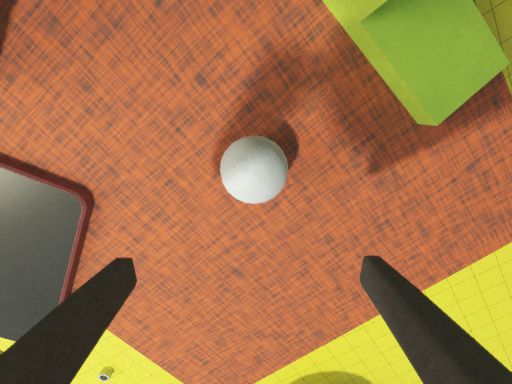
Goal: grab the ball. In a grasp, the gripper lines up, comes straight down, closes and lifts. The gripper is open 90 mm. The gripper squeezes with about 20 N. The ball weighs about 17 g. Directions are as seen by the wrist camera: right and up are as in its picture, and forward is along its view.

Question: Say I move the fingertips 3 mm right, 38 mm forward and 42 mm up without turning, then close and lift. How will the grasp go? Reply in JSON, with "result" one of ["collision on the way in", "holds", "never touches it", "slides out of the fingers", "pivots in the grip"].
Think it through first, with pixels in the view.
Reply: Open fingertips: [174, 172] and [335, 172]
Their height above the table: 21 mm
Way in: clear.
The fingers overlap it by 17 mm from their tips.
Width at the pads: 37 mm
Once gripped, the pads press on it about 10° from head-on.
Weight: about 17 g
Center of mass: [254, 169], 1 mm horizontally from the middle of where it's gripped
The pads can hold that.
Answer: {"result": "holds"}

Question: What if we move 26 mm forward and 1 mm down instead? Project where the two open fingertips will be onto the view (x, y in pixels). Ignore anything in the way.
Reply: [161, 254] and [338, 253]

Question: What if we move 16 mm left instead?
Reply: [94, 270] and [321, 268]

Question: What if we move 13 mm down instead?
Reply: [134, 303] and [361, 301]
